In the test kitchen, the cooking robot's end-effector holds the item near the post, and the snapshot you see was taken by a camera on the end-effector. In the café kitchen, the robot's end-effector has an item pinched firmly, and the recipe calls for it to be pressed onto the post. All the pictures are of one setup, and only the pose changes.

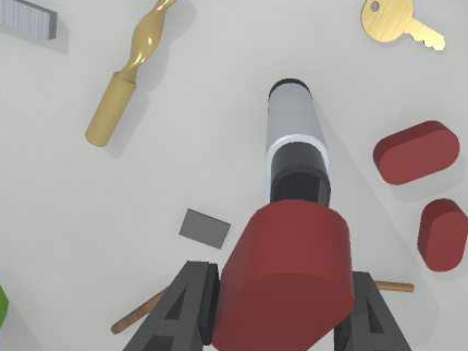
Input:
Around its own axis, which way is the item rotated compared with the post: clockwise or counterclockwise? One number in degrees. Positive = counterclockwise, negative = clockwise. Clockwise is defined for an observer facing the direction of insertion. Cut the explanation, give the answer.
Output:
-20

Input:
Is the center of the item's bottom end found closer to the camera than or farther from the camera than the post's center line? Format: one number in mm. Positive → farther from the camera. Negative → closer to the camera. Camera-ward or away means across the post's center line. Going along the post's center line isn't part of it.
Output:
-6.6
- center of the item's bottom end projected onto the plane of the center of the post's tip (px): (278, 202)
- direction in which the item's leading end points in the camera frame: [0.06, -0.79, 0.61]

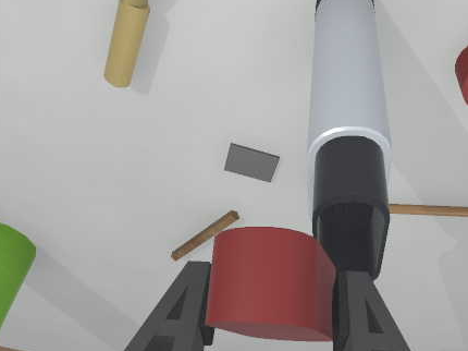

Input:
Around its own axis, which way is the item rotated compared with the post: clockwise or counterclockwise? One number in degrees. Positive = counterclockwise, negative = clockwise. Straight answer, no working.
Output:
10

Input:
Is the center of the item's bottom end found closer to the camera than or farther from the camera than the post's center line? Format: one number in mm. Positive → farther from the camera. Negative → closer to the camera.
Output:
-5.3
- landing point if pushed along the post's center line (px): (283, 231)
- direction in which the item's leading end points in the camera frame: [0.07, -0.96, 0.28]

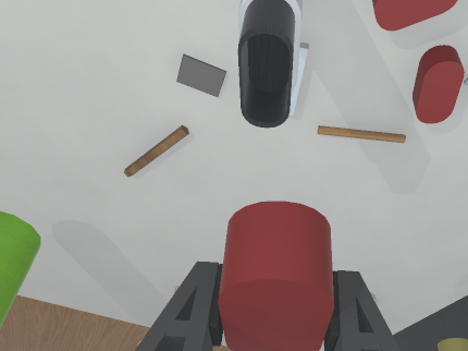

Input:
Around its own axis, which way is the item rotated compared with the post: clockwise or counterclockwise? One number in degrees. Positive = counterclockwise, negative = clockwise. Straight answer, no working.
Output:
0
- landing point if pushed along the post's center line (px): (288, 84)
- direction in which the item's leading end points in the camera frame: [0.04, -0.83, 0.56]

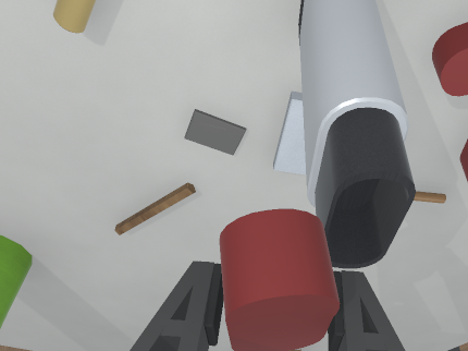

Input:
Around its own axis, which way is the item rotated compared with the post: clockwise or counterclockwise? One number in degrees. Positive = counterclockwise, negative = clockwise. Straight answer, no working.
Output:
2

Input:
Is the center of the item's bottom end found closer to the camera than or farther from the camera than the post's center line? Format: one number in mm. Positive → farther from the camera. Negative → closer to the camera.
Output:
0.1
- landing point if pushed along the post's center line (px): (270, 233)
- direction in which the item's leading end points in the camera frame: [-0.12, -0.88, 0.45]

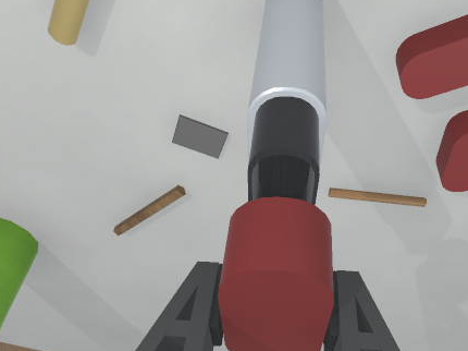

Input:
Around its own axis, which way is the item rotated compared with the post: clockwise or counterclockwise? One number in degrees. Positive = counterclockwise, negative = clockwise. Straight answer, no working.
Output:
0

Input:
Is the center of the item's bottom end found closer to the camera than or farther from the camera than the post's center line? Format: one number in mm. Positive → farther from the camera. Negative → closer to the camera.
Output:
-0.3
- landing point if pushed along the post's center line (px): (281, 202)
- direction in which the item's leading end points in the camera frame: [0.06, -0.79, 0.61]

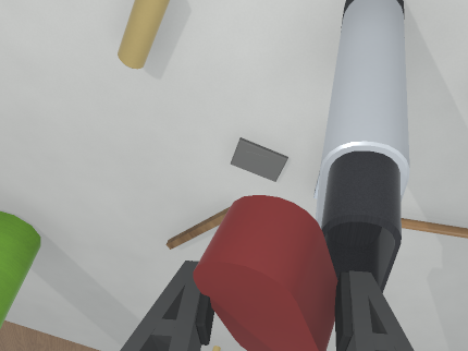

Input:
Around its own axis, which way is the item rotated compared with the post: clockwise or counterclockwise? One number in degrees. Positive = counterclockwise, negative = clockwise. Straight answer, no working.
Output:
17

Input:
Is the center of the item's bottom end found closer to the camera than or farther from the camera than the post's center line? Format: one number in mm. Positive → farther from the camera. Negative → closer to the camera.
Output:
-2.9
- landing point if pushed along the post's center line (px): (289, 251)
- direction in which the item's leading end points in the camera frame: [0.34, -0.76, 0.56]

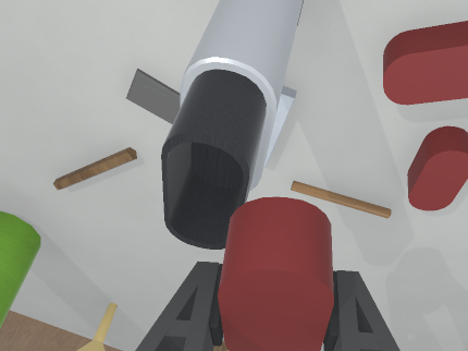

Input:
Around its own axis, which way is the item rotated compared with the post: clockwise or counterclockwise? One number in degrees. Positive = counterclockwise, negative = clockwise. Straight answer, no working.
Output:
9

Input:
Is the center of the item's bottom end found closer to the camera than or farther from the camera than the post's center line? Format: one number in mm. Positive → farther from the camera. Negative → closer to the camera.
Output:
9.8
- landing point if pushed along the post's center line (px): (279, 248)
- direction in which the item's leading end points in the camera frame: [0.06, -0.79, 0.61]
